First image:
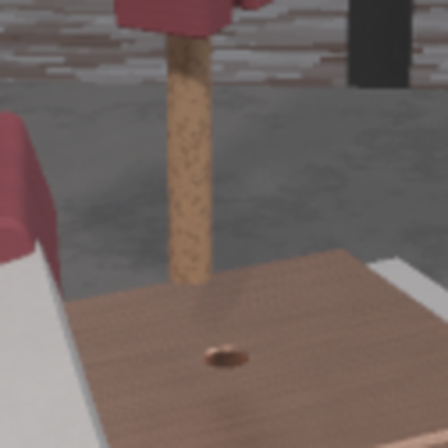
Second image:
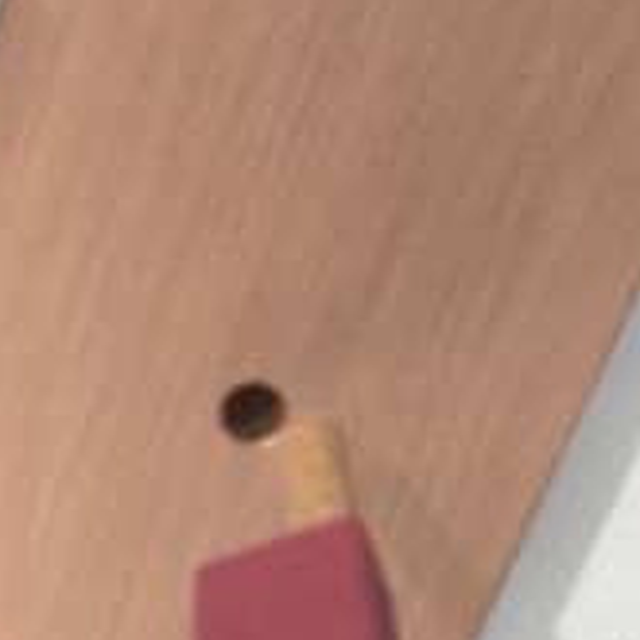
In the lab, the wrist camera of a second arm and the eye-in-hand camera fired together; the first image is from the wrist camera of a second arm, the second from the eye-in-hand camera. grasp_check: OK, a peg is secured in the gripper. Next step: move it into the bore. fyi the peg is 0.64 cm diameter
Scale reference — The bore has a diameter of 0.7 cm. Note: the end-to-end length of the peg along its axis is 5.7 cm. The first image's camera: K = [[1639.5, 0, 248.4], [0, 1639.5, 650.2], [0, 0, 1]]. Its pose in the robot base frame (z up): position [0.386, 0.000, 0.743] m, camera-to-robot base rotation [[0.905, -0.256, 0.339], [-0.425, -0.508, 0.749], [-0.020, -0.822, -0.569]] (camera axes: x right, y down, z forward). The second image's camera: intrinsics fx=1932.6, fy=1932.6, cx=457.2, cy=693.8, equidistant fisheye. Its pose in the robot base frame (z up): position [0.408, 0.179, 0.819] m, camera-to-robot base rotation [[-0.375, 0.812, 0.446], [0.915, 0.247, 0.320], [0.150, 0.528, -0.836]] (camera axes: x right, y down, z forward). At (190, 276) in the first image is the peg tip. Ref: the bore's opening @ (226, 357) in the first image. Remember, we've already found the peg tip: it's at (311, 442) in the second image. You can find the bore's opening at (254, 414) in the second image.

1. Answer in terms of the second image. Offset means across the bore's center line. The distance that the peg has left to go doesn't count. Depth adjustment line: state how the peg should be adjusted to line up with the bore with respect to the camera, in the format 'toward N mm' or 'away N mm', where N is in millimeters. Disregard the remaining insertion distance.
away 2 mm
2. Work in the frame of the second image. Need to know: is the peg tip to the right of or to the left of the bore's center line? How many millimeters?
Right, 5 mm
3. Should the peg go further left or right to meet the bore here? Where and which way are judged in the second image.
left
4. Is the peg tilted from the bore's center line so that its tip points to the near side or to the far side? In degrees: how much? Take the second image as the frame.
Near side, 2 deg
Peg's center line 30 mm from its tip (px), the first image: (189, 73)
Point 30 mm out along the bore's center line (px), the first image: (220, 165)
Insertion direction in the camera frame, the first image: [0.02, 0.82, 0.57]
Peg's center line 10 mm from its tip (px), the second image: (319, 491)
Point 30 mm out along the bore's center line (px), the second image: (273, 548)
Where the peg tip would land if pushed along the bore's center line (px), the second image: (301, 392)
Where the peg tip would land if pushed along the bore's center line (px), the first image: (193, 353)
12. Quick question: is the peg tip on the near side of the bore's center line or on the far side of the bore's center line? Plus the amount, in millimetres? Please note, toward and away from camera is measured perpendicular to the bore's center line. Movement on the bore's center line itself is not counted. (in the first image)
Far side, 2 mm
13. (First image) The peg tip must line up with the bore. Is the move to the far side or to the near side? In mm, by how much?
Near side, 2 mm
